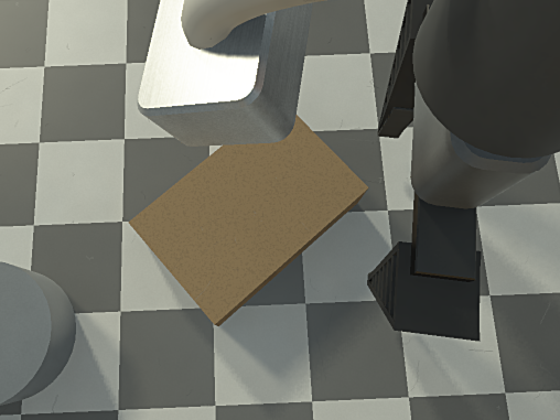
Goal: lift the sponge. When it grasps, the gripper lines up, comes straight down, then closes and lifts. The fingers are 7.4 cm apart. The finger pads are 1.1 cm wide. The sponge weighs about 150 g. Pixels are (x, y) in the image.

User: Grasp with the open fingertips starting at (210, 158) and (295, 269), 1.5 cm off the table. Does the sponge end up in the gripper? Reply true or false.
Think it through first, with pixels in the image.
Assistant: Way in: clear.
The fingers overlap it by 1.3 cm from their tips.
Width at the pads: 6.6 cm
Once gripped, the pads press on it about 5° from head-on.
Weight: about 150 g
Center of mass: (249, 212), 0.1 cm horizontally from the middle of where it's gripped
The pads can hold that.
Answer: true
